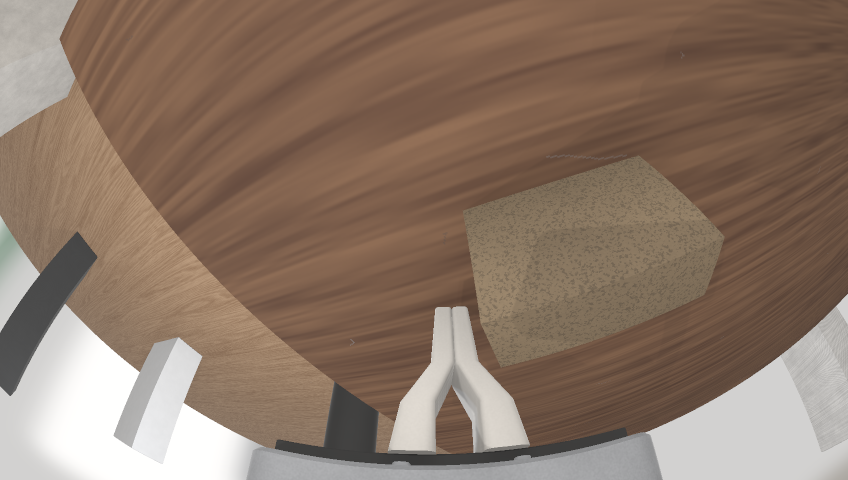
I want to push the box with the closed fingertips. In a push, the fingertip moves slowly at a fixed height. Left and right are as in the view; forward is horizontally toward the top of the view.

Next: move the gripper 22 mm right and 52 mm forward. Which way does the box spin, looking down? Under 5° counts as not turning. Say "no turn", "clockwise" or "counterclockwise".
clockwise
